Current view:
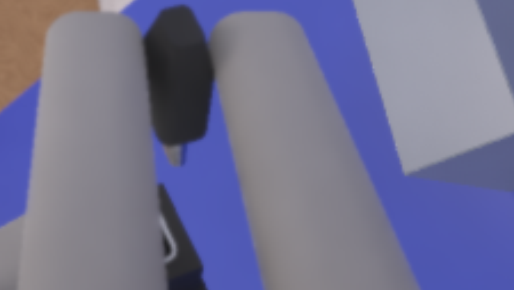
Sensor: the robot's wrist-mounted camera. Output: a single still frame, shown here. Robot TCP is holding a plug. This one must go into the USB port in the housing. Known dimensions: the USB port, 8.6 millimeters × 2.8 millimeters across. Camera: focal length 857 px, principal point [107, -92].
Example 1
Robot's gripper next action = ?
Turn the plug 4° counterclockwise, as seen from its rear end. Shift the plug 0.9 mm left and 5.4 mm closer to the camera. Then push it straight in.
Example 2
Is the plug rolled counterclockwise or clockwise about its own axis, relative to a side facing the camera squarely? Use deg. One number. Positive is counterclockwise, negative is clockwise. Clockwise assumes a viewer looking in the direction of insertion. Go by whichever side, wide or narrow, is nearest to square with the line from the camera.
25
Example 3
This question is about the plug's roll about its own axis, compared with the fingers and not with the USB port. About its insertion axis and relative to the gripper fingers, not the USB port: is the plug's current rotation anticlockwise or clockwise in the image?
anticlockwise
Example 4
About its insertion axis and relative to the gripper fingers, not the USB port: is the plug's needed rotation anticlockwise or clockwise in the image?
clockwise
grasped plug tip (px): [169, 143]
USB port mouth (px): [155, 232]
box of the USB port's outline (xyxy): [138, 208, 172, 258]
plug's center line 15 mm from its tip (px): [176, 78]
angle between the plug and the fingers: 71°
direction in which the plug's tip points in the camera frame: [-0.01, 0.77, 0.64]
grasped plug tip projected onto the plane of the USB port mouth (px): [164, 201]
